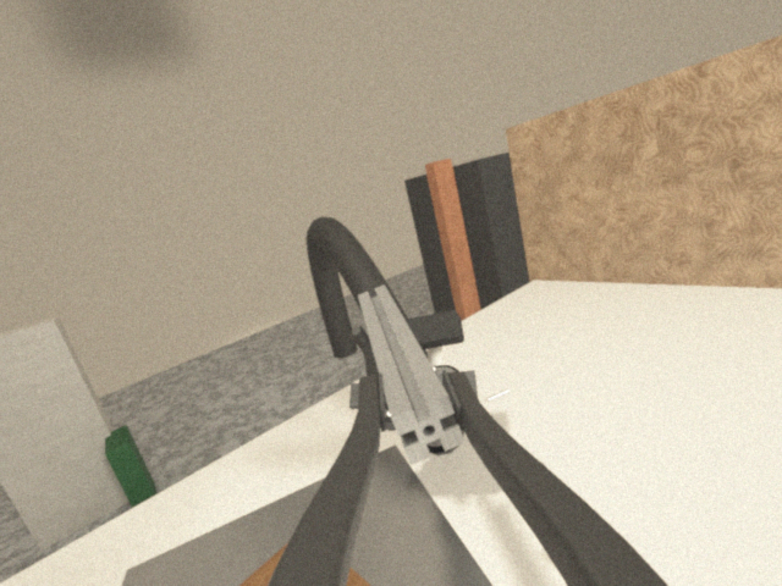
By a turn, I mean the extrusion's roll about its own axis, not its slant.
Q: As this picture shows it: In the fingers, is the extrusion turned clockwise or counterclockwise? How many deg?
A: 19° counterclockwise
